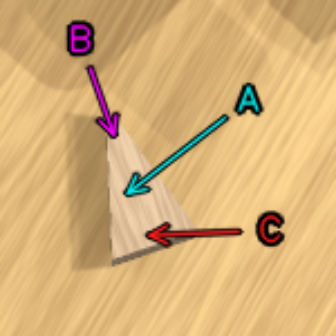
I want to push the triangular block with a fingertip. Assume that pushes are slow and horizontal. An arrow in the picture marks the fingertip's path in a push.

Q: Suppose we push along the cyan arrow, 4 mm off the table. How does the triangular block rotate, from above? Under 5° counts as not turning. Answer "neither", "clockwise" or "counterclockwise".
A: counterclockwise
